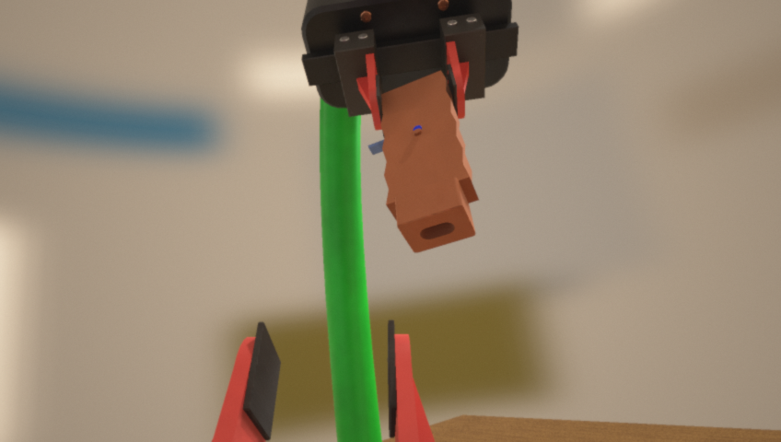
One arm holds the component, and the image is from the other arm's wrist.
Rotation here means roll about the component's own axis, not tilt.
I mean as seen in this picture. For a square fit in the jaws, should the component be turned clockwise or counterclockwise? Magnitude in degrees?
16° clockwise
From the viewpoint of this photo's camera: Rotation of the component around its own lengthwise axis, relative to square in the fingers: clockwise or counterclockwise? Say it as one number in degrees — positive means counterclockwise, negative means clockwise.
+16
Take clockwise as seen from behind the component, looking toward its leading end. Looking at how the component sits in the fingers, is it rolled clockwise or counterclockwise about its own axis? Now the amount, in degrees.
16° clockwise
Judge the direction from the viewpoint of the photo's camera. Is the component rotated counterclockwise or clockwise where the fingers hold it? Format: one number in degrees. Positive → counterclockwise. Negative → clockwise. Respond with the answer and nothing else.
+16
